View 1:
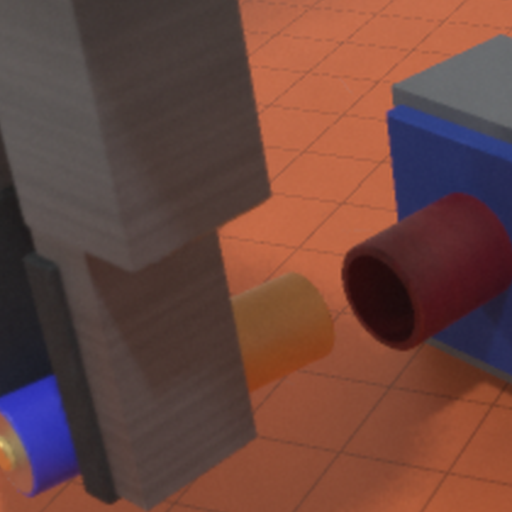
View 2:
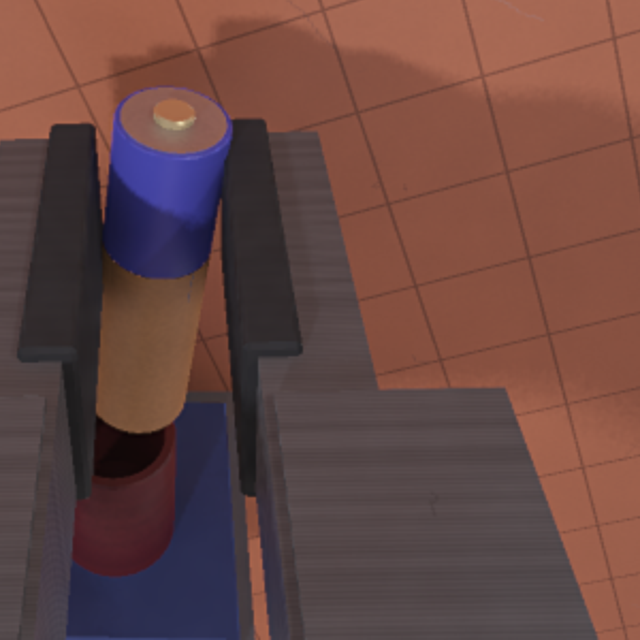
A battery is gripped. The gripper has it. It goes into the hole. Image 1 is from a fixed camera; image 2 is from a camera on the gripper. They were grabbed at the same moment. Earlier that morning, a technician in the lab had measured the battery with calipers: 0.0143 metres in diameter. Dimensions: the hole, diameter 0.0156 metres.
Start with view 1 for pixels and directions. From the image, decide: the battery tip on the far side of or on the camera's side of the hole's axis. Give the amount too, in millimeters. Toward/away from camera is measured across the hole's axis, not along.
Far side, 1 mm
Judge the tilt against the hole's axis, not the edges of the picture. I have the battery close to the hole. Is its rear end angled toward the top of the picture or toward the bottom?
Top
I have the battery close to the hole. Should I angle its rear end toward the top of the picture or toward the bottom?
Bottom
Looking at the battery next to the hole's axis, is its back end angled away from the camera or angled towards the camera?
Away
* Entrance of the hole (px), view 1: (380, 299)
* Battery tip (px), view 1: (308, 313)
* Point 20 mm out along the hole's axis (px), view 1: (284, 355)
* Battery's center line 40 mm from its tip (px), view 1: (75, 420)
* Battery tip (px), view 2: (136, 392)
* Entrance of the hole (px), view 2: (114, 433)
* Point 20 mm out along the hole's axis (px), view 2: (112, 341)
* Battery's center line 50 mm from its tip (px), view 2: (173, 118)
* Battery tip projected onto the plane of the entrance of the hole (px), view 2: (136, 445)
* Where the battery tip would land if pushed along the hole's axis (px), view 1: (364, 281)
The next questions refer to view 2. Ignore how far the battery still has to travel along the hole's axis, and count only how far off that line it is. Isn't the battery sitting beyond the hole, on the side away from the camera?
No
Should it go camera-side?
No.
